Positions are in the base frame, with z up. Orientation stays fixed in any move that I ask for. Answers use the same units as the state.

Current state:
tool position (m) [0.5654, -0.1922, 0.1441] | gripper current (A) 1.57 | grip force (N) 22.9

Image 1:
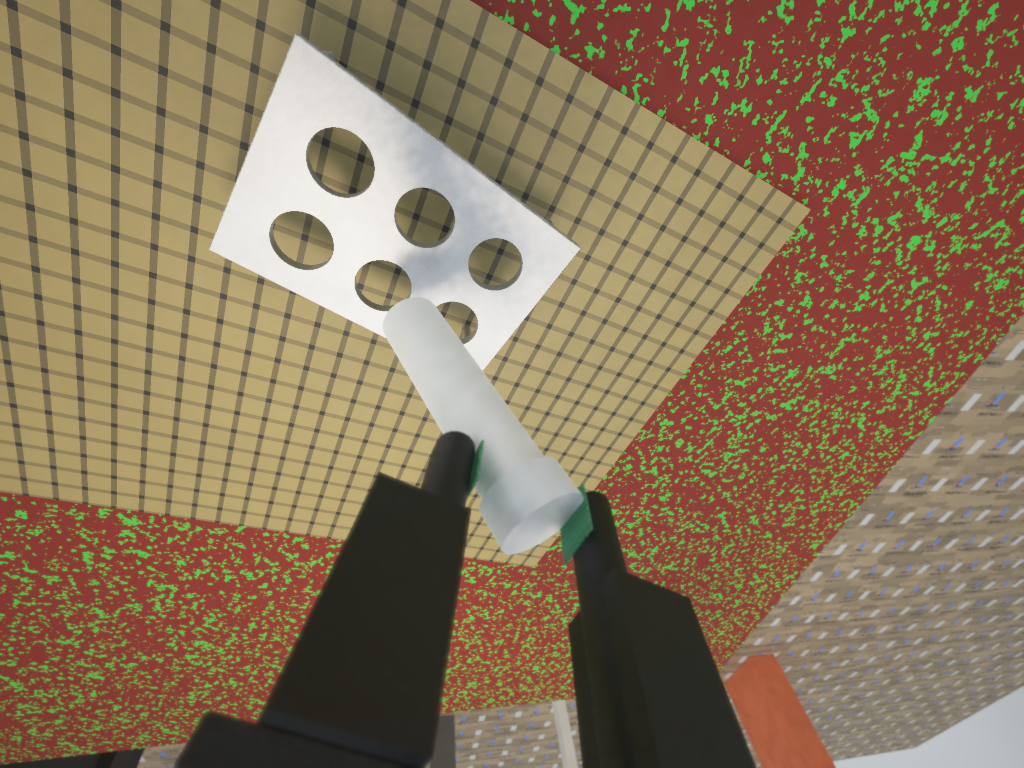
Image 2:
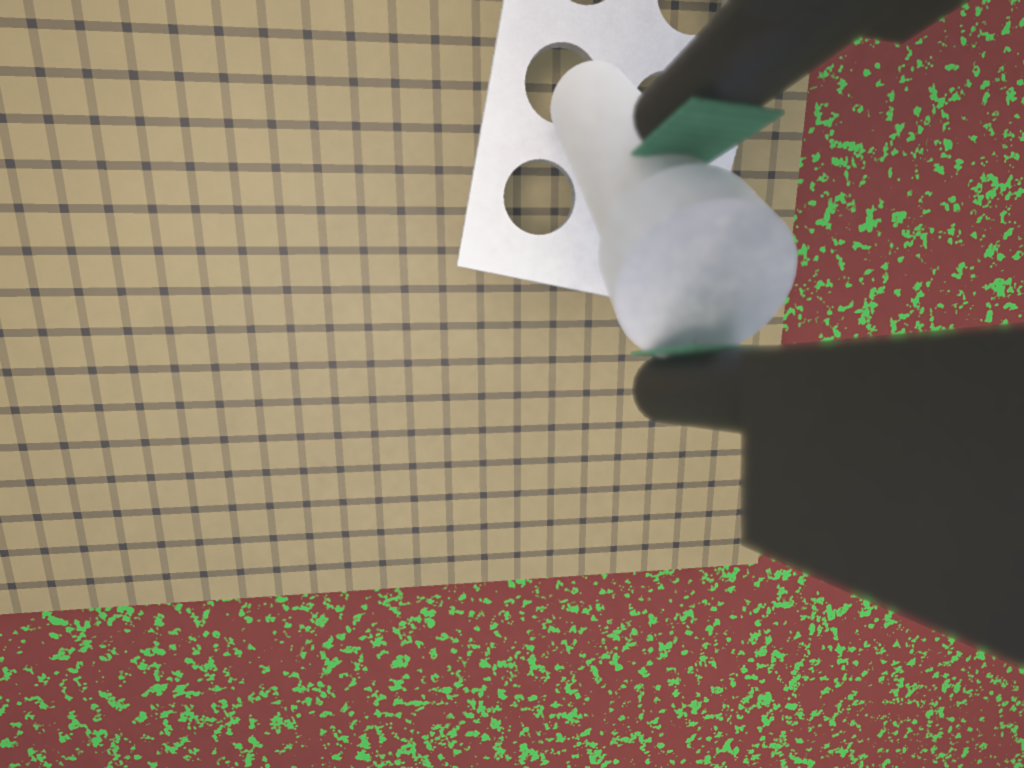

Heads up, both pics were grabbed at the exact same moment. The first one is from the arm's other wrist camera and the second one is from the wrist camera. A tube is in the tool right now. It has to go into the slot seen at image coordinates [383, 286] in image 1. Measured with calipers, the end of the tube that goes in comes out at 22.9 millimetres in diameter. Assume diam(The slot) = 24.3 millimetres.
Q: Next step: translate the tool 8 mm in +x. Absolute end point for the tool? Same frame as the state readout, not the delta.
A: [0.5734, -0.1922, 0.1441]
